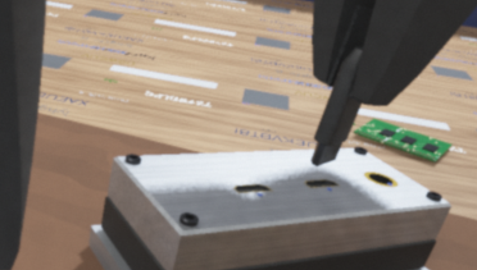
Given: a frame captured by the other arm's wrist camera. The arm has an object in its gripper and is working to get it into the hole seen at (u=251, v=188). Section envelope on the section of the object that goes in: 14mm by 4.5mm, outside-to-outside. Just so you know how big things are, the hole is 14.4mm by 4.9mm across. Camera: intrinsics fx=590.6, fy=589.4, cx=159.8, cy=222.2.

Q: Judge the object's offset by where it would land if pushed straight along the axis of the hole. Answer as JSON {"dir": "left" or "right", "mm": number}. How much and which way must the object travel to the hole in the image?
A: {"dir": "left", "mm": 21.4}
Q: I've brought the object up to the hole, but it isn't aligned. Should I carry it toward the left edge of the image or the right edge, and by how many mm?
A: The left edge, 21.4 mm
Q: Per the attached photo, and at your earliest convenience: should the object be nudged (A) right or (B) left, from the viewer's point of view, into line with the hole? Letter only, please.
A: B
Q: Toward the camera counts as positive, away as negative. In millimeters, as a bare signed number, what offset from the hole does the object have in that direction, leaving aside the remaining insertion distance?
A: -21.7
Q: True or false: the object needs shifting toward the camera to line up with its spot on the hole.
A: True
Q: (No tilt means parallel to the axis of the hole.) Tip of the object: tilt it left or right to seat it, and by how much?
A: Right by 2°
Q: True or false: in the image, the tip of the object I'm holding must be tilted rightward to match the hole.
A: True
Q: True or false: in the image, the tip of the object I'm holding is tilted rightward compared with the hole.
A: False
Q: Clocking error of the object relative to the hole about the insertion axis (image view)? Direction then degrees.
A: CCW 19 deg
